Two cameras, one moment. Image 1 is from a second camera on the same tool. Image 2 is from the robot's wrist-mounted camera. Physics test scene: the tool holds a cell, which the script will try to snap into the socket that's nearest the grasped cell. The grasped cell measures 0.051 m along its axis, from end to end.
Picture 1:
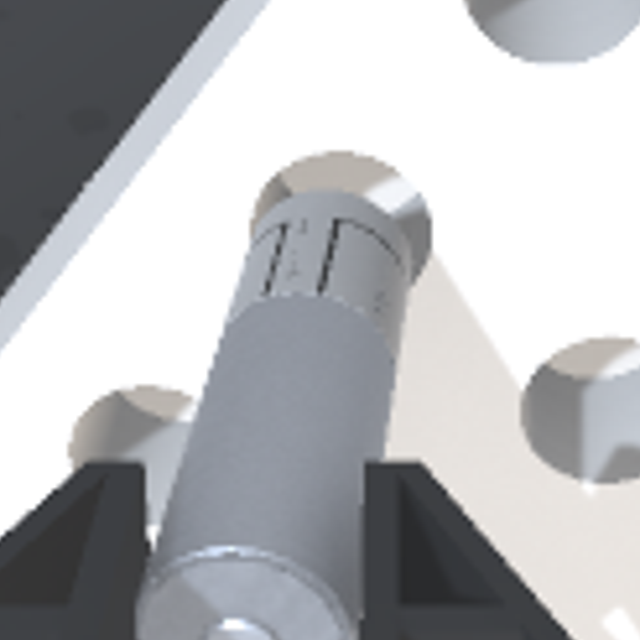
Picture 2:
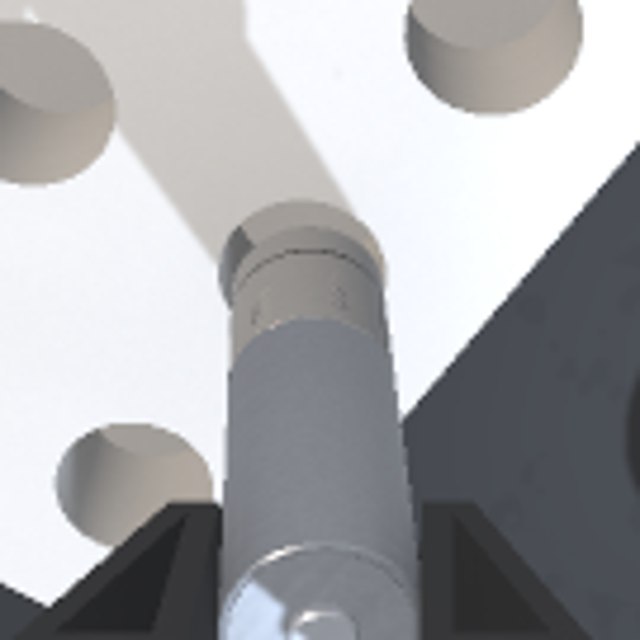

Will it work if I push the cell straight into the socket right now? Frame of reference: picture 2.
Not yet. Swing the cell's back end 3° left, pivoting on its tip. Then slide it straight in.
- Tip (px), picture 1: x=330, y=260
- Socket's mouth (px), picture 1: x=341, y=233
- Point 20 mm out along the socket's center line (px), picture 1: x=326, y=352
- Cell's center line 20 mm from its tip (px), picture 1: x=301, y=385
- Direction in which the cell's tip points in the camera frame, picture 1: [0.09, -0.46, 0.88]
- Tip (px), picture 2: x=308, y=292
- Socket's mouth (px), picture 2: x=302, y=275
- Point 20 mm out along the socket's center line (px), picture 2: x=295, y=381
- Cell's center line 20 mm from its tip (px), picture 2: x=312, y=402
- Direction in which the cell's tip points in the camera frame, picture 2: [-0.09, -0.46, 0.88]
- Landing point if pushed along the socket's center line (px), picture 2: x=309, y=271
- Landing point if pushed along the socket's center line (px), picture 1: x=333, y=237
